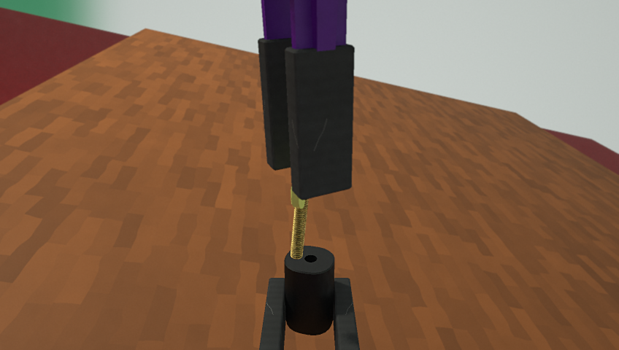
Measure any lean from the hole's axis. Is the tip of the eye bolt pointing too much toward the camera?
No

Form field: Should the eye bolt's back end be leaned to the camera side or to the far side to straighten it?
The back end should be leaned 4.2° to the far side.

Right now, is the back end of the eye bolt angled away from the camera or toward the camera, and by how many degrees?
Toward the camera, 4.2 degrees

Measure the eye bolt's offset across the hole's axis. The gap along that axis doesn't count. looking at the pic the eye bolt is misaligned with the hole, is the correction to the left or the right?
to the right

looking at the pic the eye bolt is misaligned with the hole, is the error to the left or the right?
to the left

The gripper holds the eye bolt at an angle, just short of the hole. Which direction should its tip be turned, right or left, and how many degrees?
Right, 5.3 degrees

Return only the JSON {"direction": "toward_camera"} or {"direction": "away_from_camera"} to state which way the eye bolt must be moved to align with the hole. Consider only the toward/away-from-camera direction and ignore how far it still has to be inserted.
{"direction": "away_from_camera"}
